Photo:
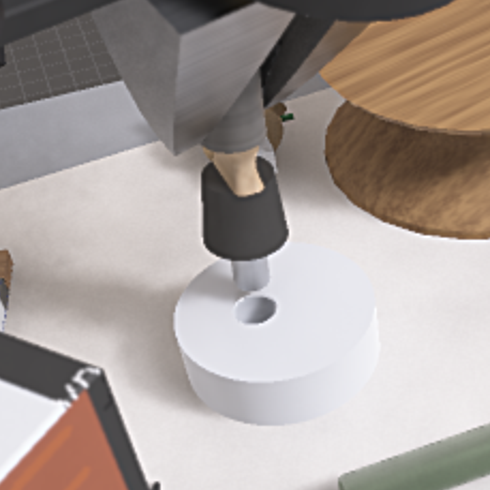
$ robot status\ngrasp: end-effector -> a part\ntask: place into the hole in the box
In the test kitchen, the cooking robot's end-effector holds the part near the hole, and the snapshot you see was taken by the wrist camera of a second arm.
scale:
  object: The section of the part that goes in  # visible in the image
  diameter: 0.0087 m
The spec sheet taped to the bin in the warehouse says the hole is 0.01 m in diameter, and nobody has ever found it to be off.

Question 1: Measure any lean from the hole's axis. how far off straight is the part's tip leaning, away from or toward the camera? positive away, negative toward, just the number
-2°
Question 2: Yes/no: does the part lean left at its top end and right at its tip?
no
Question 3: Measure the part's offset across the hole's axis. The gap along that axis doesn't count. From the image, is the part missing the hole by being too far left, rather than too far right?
No
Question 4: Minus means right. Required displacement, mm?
0.8 mm
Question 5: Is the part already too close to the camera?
No
